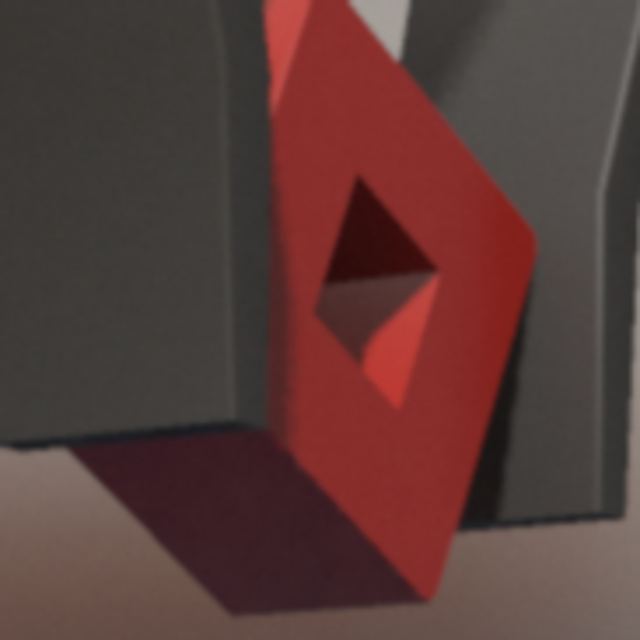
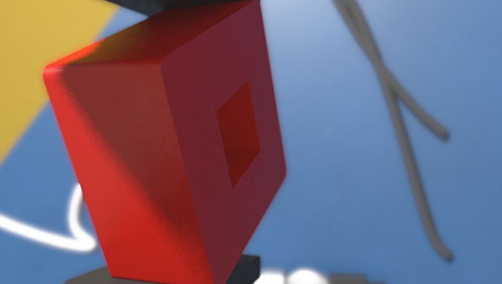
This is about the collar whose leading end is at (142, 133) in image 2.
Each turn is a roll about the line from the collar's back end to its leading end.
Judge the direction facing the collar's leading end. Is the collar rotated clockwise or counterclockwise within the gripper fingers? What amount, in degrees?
25° clockwise
